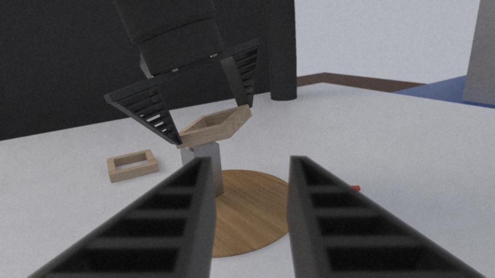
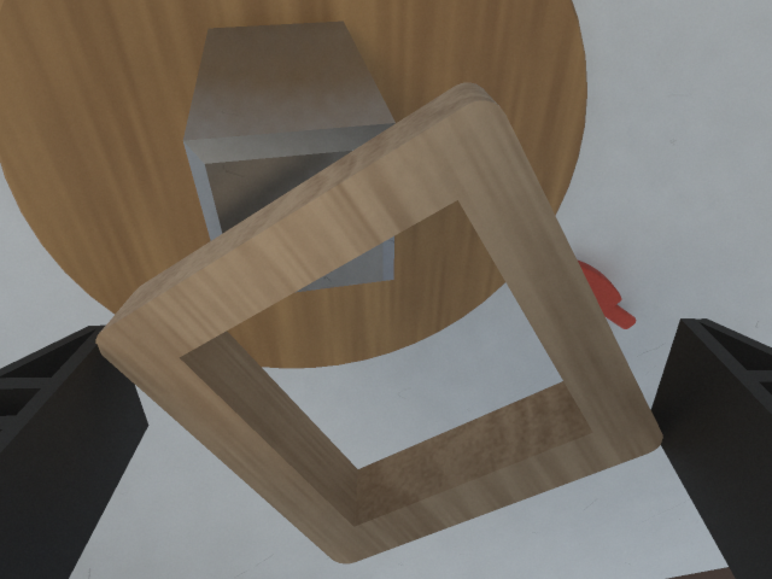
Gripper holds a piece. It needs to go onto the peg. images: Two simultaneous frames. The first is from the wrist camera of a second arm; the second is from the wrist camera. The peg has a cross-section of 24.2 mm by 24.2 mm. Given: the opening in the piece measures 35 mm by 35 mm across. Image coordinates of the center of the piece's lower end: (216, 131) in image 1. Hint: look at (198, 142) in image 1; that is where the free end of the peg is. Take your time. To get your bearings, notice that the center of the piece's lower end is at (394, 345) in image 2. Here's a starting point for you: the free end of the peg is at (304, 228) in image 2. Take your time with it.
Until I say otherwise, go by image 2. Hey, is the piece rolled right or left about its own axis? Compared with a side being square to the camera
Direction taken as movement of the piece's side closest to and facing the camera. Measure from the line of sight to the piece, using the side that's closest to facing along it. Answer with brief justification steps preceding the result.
Across its leading end, its midline runs from (251, 416) to (569, 258)
Square to the camera, that would run from (211, 347) to (580, 343)
So it's rolled about 31° left
=> Left
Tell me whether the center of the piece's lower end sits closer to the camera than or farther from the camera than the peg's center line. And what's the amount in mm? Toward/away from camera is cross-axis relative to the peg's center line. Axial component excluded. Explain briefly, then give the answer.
Image 2: leading end at (394, 345), peg at (304, 228)
Image 1: leading end at (216, 131), peg at (198, 142)
Let g be the gap along the axis, d the offset away from image 2's camera, and s the offset to the right in image 2
s ≈ 8.1 mm
In image 2 it looks 16.7 mm out along the axis: 0.56 g + 0.82 d - 0.09 s = 16.7
In image 1 it looks 6.8 mm out along the axis: 0.94 g - 0.28 d + 0.19 s = 6.8
Solving: g = 9.9 mm, d = 14.5 mm
=> Farther, 14.5 mm
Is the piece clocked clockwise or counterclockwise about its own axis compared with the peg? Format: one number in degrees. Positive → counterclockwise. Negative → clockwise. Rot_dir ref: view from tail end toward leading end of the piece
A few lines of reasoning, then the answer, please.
Across its leading end, its midline runs from (251, 416) to (569, 258)
Matched to the peg, that would run from (211, 347) to (580, 343)
So it's rolled about 31° counterclockwise
=> +31
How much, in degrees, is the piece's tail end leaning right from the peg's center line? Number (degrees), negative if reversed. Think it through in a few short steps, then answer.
Leading end at (394, 345)
10 mm back along its center line: (395, 396)
If it were straight, that would be at (412, 406)
The difference has a component of 14.8 px left
At about 8.5 px/mm, that's 14.8 / 8.5 = 1.7 mm
Its tail end leans asin(1.7 / 10) = 10° that way, so its leading end points right
=> -10
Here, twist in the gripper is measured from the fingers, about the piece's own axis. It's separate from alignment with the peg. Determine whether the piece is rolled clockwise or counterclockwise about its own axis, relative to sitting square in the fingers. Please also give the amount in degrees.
Counterclockwise, 31°
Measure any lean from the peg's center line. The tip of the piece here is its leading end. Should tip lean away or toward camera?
toward
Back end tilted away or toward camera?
toward
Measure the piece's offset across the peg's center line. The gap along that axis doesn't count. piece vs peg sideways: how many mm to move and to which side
8.1 mm, left
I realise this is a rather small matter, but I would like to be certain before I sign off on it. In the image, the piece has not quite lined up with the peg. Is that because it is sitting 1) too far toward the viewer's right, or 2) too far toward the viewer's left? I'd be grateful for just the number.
1
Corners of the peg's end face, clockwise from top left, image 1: (182, 142), (203, 136), (215, 141), (193, 148)
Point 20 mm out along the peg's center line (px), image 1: (195, 119)
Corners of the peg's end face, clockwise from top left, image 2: (204, 163), (382, 147), (383, 279), (238, 298)
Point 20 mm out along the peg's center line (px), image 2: (320, 342)
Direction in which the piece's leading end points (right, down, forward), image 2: [0.01, -0.51, 0.86]
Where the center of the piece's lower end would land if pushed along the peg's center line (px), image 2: (380, 296)
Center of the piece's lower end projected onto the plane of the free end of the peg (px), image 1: (217, 142)
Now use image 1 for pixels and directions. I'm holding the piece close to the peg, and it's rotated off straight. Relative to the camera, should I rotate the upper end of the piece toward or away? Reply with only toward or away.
toward
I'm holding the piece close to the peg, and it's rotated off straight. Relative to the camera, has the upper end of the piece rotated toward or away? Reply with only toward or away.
away
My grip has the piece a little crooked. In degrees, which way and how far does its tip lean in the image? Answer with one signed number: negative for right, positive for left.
-15°
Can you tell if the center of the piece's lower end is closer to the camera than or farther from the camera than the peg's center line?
Closer
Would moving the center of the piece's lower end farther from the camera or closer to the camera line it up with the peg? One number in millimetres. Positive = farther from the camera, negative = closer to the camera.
+7.0
